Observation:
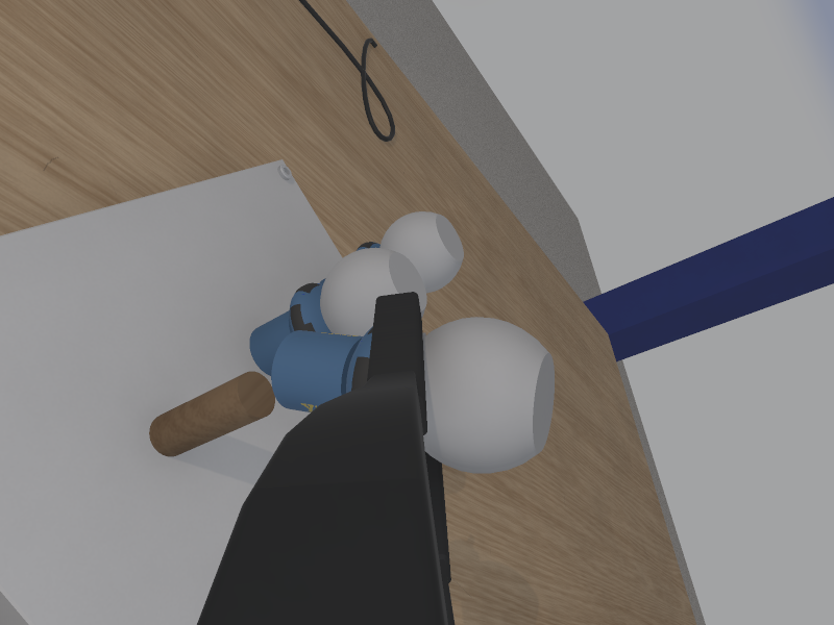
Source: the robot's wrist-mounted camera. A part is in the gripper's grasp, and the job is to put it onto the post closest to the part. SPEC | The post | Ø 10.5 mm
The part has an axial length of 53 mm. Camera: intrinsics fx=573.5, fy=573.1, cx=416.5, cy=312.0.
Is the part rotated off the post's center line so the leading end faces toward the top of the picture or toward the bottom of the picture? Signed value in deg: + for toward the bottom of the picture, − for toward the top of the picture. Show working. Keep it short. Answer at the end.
Leading end at x=295, y=369
50 mm back along its center line: x=528, y=400
If it were straight, that would be at x=502, y=271
The difference has a component of 128.3 px toward the bottom of the picture
At about 5.69 px/mm, that's 128.3 / 5.69 = 22.5 mm
Its back end leans asin(22.5 / 50) = 27° that way, so its leading end points toward the top of the picture
Final answer: -27

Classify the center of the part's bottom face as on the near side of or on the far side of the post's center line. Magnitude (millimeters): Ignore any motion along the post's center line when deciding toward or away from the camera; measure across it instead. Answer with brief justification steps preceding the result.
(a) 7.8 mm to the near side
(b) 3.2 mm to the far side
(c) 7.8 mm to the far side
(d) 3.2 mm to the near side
Leading end at x=295, y=369, post at x=257, y=394
Gap along the axis ≈ 9.7 mm
Pushed straight on, it lands at x=263, y=384
Its miss has a component of 10.3 px to the far side
Scale that way ≈ 3.26 px/mm
Offset = 10.3 / 3.26 = 3.2 mm
Final answer: b
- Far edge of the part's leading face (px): x=318, y=359
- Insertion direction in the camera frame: [-0.81, 0.39, 0.43]
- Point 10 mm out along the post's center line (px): x=290, y=378
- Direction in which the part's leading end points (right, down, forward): [-0.91, -0.07, 0.41]
